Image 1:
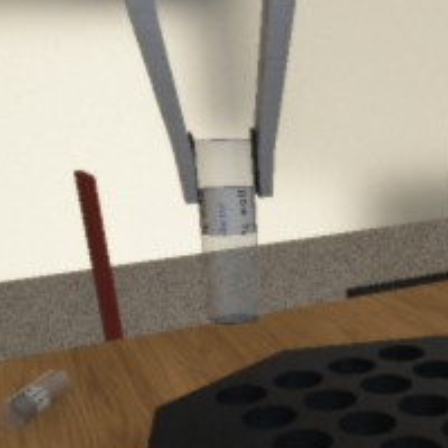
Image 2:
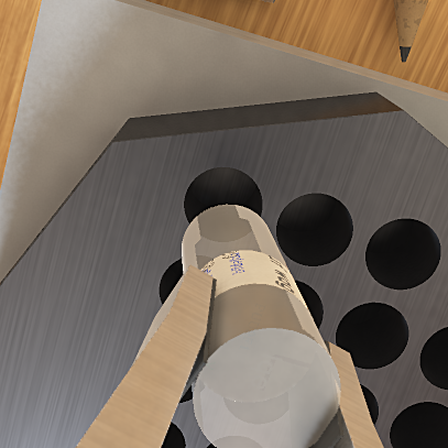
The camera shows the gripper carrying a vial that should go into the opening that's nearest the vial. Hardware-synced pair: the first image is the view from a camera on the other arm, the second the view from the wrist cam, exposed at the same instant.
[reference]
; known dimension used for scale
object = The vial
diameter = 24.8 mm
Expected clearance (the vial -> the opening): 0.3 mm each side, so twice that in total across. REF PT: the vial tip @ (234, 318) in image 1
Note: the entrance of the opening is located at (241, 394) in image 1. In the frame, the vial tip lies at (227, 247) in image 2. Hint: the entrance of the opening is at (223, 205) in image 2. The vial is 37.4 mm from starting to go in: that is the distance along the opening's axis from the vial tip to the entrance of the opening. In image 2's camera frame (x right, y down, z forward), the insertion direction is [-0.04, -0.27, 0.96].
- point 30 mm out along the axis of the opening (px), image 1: (234, 334)
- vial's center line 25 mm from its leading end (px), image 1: (231, 263)
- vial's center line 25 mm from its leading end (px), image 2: (236, 281)
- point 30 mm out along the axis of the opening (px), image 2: (223, 236)
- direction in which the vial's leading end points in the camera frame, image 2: [-0.12, -0.24, 0.96]
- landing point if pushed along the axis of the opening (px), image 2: (226, 206)
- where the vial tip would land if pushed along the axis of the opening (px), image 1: (242, 394)
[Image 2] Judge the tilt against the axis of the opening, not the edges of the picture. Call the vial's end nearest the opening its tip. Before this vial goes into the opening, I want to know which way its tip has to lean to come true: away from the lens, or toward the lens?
Toward the lens
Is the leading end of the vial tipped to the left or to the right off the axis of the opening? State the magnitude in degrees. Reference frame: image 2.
5 degrees left
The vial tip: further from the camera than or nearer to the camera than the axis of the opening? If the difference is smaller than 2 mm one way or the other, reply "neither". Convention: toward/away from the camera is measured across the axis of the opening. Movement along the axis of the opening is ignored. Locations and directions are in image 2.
neither
